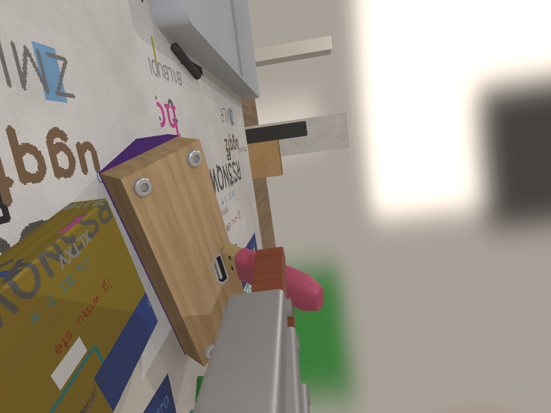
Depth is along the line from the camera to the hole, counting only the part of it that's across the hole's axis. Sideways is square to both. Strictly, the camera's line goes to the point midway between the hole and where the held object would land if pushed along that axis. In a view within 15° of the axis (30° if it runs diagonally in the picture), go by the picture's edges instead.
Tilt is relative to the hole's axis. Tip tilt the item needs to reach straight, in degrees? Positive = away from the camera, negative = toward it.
+3°
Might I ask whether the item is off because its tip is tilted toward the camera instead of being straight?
Yes
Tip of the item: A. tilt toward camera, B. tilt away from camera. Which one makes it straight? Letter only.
B
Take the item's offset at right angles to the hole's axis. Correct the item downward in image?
Yes
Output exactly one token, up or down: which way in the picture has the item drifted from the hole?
up
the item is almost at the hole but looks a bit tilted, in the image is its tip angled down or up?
its tip is angled up.
